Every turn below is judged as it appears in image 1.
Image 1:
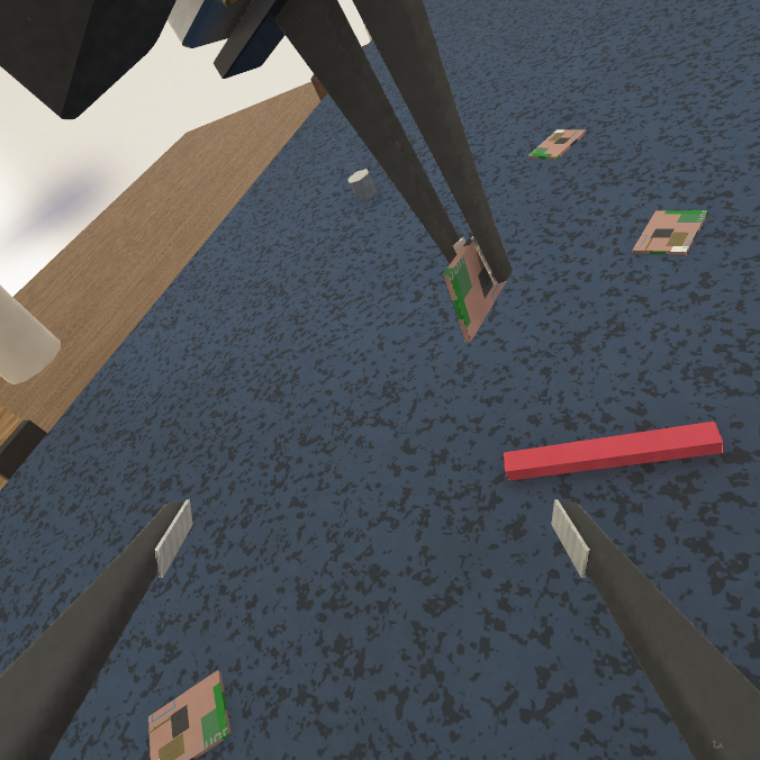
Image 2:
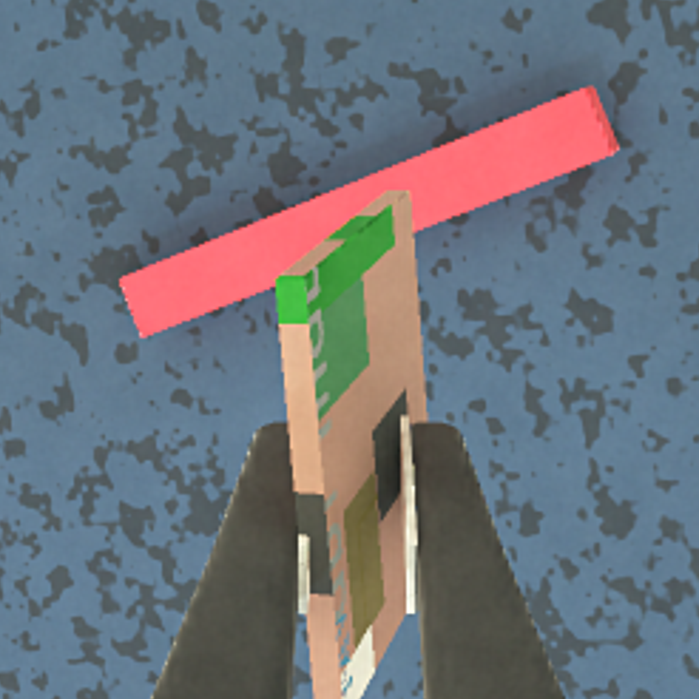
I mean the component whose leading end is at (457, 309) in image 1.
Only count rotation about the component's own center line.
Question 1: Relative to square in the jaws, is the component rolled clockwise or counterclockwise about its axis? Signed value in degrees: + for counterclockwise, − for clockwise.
-19
